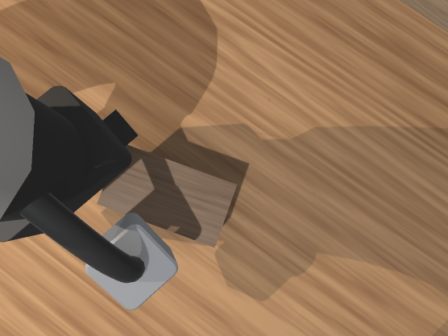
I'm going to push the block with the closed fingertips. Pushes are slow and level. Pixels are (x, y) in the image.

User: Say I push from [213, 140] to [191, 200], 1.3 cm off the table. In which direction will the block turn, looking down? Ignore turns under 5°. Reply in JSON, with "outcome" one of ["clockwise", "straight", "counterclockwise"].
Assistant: {"outcome": "clockwise"}
